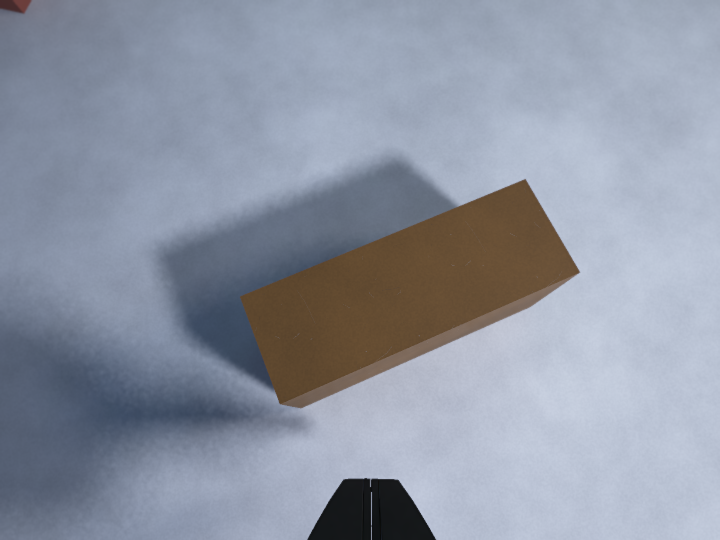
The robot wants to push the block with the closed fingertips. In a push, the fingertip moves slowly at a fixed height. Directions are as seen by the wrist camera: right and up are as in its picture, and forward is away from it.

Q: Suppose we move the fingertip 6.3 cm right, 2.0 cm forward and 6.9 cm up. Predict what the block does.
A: It slides, and turns counterclockwise by about 10° (seen from above).
